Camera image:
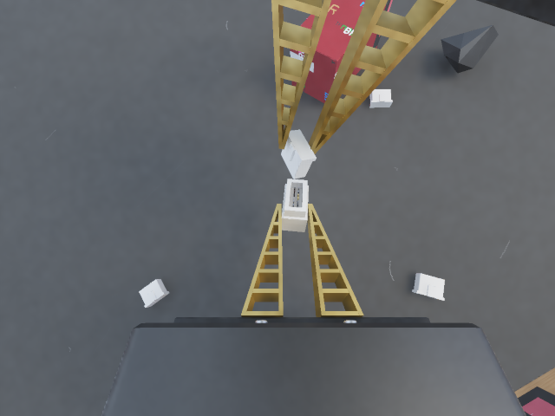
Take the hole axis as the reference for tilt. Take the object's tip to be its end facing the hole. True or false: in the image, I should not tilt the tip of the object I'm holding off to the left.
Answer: True

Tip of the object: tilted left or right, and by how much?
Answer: Left by 12°

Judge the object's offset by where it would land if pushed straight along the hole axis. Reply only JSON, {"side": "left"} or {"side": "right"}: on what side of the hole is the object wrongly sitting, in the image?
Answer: {"side": "left"}

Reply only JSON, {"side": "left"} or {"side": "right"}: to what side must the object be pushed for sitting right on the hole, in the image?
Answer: {"side": "right"}

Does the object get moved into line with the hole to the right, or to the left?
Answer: right

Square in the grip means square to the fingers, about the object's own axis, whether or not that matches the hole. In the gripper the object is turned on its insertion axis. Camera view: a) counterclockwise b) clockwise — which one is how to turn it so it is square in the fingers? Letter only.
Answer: b

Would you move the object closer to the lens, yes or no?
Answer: Yes

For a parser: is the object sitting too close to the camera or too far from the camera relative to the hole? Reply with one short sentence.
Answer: It is too far from the camera.

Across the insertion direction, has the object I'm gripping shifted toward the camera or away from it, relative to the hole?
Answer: It has shifted away from the camera.

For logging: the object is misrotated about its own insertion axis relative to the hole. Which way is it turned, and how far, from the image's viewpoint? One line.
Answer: counterclockwise 28 degrees

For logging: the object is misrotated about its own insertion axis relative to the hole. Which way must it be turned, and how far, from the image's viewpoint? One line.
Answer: clockwise 28 degrees

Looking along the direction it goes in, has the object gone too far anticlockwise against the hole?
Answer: Yes
